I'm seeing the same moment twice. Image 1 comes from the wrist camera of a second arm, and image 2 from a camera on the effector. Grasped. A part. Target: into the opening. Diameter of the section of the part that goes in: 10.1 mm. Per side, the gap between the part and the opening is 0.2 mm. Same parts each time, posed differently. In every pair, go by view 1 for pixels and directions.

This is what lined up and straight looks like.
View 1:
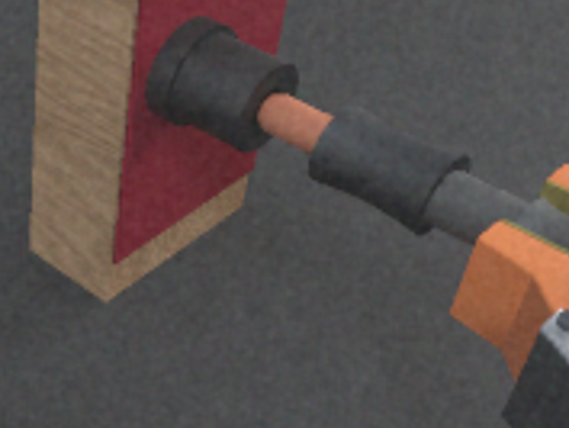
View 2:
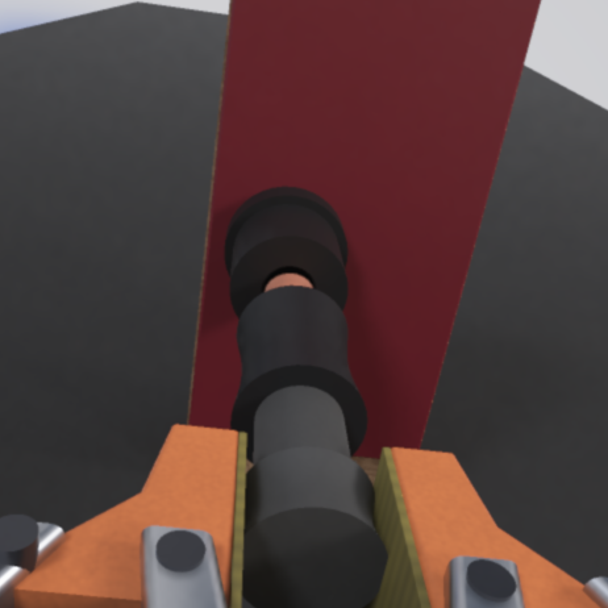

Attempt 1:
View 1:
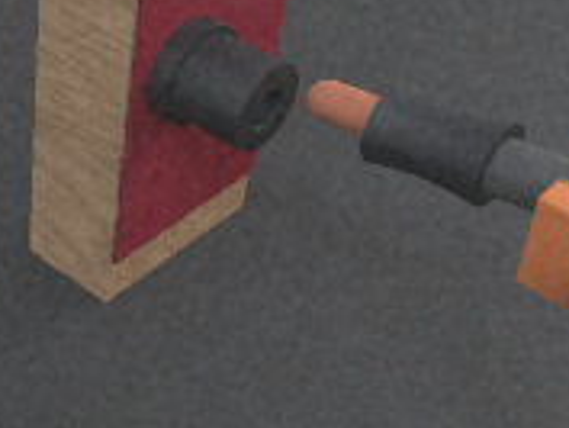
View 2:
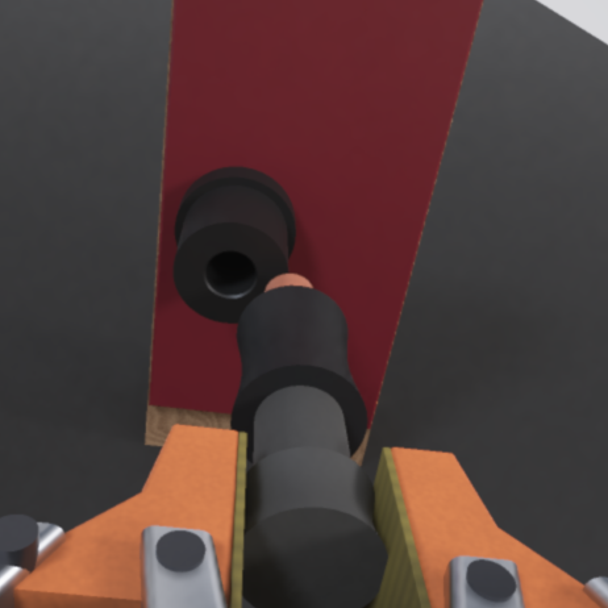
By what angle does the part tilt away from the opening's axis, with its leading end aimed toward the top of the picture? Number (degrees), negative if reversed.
-4.1
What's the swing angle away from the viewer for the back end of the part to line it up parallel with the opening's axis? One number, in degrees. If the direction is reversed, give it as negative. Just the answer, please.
2.9
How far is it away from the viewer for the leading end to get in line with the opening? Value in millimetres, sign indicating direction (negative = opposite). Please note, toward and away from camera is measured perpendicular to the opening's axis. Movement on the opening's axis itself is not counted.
-9
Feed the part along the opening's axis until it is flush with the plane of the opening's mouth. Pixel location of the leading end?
(297, 87)

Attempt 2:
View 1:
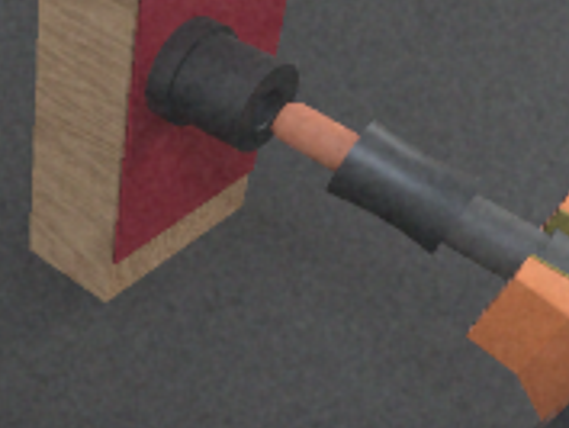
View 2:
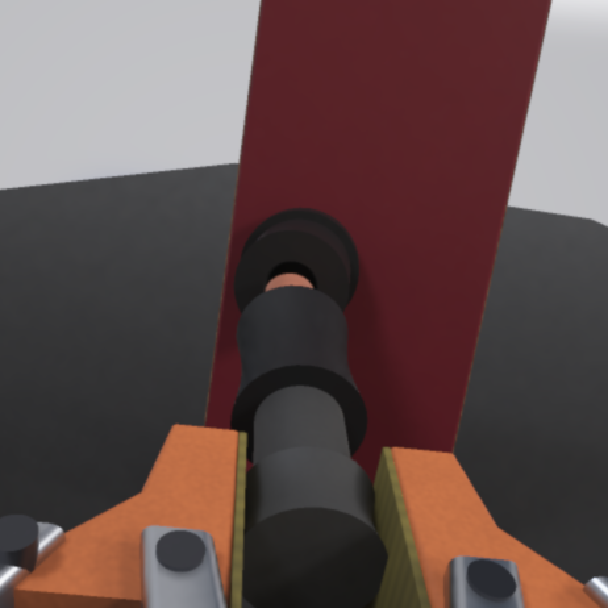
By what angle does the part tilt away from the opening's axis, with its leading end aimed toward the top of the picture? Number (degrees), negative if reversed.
3.4
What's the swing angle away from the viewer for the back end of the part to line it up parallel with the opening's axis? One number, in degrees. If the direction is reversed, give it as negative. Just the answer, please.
-14.7
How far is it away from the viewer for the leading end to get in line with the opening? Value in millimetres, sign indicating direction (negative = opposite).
0
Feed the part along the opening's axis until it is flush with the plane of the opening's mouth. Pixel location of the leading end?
(267, 109)
